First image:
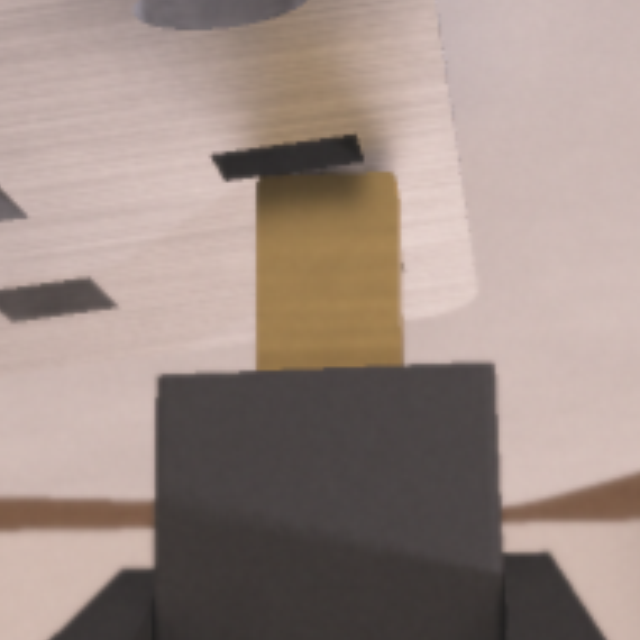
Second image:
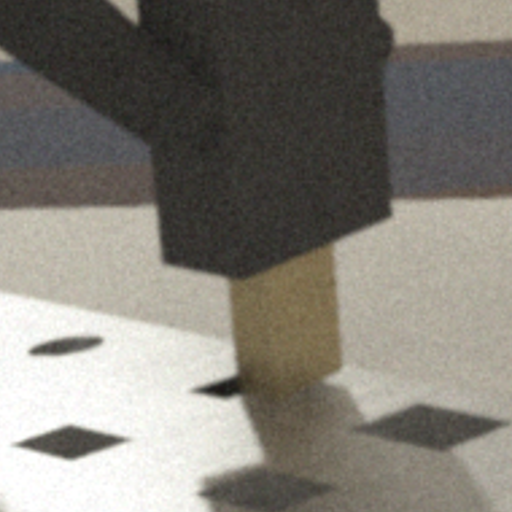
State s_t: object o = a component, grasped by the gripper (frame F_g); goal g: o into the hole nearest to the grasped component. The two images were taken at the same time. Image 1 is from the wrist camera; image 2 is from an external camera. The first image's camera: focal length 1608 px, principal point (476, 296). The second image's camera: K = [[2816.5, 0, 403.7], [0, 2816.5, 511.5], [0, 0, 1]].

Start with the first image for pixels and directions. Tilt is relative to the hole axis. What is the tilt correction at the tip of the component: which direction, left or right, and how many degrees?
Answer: Left, 5°
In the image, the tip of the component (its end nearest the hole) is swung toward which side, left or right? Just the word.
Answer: right
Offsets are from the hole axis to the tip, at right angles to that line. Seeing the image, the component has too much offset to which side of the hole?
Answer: The right
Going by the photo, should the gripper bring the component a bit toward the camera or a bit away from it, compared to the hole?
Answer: A bit toward the camera, 5.4 mm.
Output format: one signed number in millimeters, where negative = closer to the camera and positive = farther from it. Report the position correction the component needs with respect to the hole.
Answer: -5.4
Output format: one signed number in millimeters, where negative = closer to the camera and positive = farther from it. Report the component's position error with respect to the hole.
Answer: 5.4
